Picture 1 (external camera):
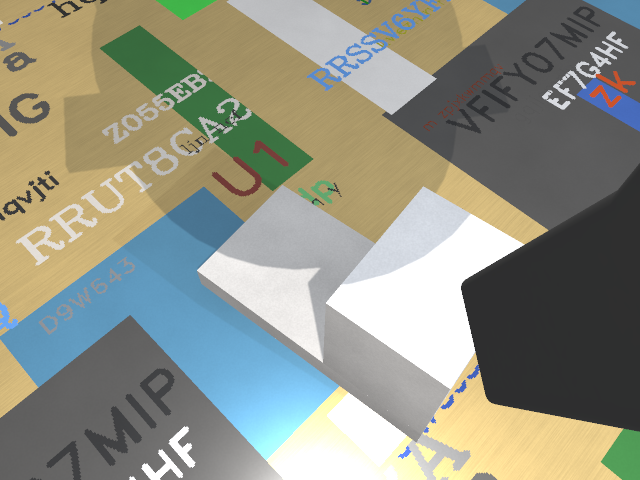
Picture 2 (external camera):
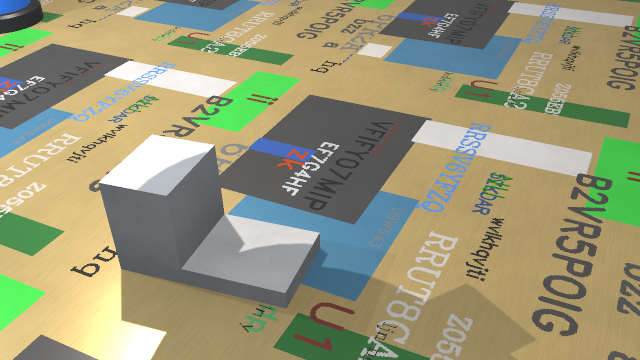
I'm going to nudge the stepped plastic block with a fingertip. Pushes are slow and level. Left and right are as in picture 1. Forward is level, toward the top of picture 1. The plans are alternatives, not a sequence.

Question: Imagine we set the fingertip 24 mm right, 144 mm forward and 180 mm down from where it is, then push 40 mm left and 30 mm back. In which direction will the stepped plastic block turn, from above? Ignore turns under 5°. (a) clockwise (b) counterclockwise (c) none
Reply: b

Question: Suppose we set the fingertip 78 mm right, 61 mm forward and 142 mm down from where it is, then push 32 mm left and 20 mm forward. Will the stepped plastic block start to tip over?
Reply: No.

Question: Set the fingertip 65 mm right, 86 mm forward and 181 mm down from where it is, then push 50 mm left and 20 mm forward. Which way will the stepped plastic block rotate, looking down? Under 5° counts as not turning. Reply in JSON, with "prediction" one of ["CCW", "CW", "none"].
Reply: {"prediction": "CCW"}

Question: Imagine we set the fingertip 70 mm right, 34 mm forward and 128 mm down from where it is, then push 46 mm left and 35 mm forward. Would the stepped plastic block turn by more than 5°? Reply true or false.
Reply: false

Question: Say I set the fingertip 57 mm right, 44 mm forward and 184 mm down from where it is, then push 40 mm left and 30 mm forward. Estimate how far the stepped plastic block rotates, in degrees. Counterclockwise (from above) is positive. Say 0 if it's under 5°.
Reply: 0

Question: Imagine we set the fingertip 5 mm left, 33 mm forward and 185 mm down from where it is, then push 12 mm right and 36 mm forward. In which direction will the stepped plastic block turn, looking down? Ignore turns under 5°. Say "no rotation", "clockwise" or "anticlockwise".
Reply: no rotation

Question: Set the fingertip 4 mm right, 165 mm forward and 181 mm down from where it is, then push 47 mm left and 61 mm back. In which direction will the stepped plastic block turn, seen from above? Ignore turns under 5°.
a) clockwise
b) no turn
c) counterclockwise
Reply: c
